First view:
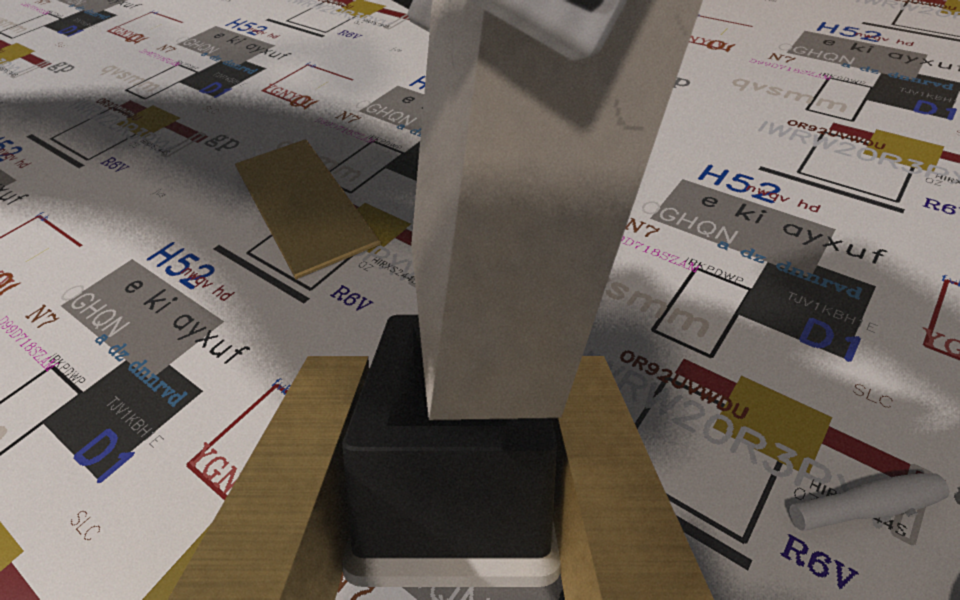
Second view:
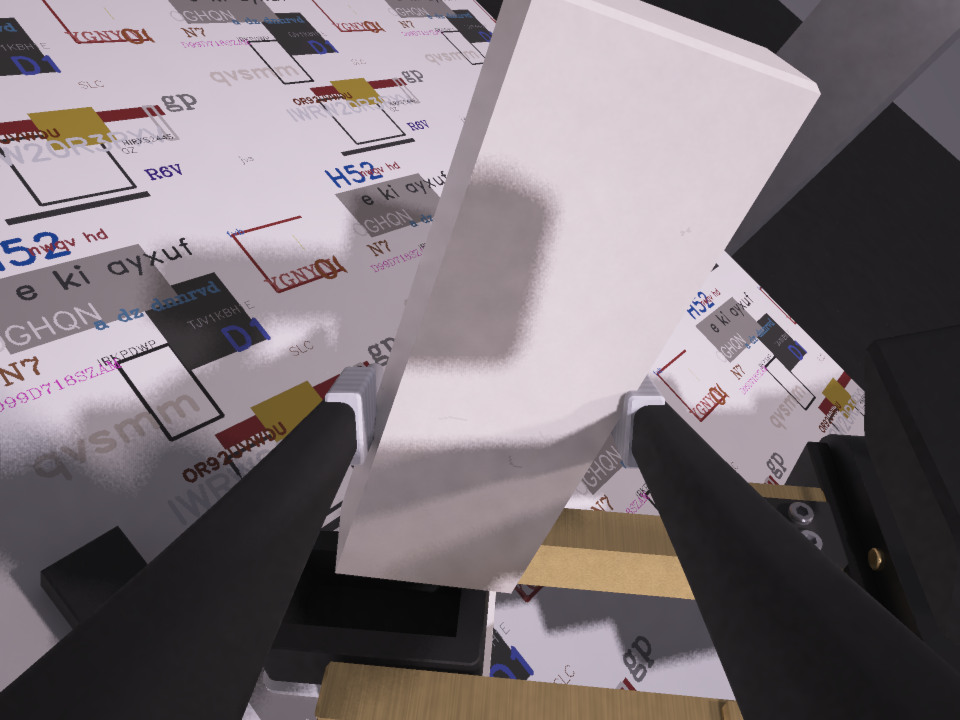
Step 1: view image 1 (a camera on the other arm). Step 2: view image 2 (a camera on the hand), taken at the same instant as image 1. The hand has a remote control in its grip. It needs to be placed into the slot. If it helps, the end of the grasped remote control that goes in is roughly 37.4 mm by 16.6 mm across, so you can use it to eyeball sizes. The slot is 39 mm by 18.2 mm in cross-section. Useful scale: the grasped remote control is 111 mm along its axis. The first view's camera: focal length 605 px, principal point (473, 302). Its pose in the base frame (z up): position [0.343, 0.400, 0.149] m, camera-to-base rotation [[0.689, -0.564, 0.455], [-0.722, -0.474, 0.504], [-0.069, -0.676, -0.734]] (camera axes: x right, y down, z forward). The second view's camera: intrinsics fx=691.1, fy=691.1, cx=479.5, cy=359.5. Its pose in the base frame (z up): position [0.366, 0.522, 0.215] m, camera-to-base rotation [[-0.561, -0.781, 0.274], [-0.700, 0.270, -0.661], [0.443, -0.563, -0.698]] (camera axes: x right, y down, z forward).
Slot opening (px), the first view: (454, 365)
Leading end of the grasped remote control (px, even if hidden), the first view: (474, 323)
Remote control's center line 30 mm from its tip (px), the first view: (509, 128)
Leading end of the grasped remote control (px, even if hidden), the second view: (424, 551)
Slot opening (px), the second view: (374, 590)
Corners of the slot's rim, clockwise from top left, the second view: (301, 548), (464, 560), (456, 637), (278, 622)
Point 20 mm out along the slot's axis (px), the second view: (363, 543)
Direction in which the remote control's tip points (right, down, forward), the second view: [-0.32, 0.75, 0.58]
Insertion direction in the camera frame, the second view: [0.01, 0.72, 0.70]
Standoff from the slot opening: 12.6 mm
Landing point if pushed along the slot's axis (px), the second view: (427, 580)
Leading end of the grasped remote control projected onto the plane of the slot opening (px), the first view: (474, 398)
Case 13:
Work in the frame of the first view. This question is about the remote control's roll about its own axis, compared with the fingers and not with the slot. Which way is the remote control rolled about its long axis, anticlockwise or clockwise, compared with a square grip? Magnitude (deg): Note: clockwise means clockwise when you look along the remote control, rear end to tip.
Anticlockwise, 6°
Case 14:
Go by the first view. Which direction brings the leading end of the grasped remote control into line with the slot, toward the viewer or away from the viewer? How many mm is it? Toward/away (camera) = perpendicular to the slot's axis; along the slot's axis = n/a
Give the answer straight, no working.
Away, 11.7 mm
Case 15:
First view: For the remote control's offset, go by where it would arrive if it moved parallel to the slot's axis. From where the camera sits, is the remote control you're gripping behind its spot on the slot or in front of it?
In front
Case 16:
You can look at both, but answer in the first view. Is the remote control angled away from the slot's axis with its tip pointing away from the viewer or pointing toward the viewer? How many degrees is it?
Away, 19°
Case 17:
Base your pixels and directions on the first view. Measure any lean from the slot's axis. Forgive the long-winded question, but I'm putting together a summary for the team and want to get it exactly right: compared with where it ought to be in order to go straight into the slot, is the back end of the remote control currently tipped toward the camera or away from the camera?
Toward
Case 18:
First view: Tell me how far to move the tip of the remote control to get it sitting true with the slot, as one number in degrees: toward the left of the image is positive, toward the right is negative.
-7°
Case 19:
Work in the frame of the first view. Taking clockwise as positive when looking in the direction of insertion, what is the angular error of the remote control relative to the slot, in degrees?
-9°
